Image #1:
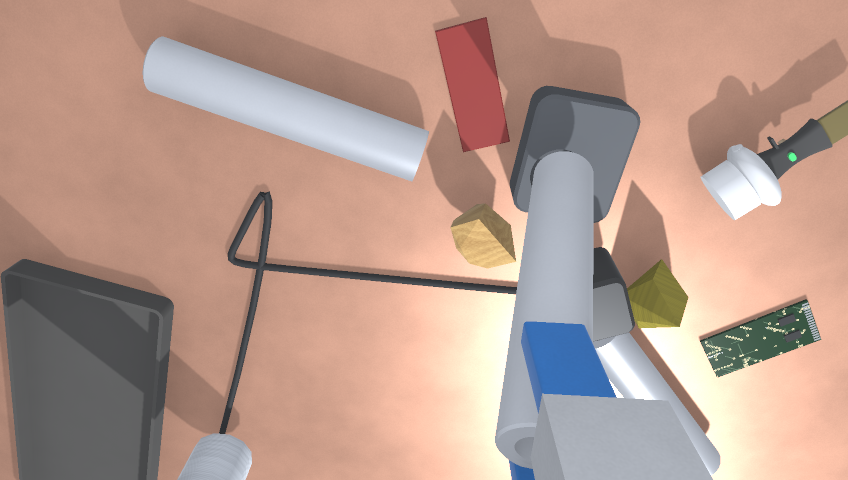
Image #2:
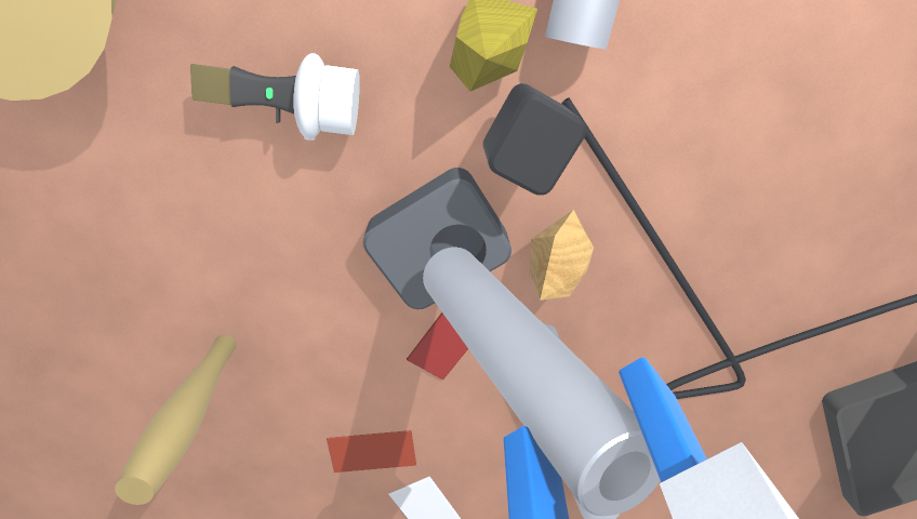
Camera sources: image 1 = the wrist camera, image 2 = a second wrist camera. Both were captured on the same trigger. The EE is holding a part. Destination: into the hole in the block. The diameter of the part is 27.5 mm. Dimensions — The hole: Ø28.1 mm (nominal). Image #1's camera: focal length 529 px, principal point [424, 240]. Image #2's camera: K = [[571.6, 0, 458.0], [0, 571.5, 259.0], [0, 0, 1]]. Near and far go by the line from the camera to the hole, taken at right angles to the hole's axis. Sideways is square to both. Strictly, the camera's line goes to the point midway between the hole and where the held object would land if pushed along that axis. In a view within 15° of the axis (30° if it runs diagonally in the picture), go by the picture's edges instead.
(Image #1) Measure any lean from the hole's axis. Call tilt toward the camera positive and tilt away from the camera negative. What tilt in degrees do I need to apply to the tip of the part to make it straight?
-8°

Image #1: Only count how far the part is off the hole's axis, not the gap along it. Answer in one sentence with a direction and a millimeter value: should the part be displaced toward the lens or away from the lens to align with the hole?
It should be displaced 5.8 mm away from the lens.

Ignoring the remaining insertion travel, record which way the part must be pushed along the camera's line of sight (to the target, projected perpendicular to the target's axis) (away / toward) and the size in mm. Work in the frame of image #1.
Away, 5.8 mm

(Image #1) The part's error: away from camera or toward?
Toward the camera.

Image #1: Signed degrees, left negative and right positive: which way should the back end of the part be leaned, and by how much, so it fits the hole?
+17°
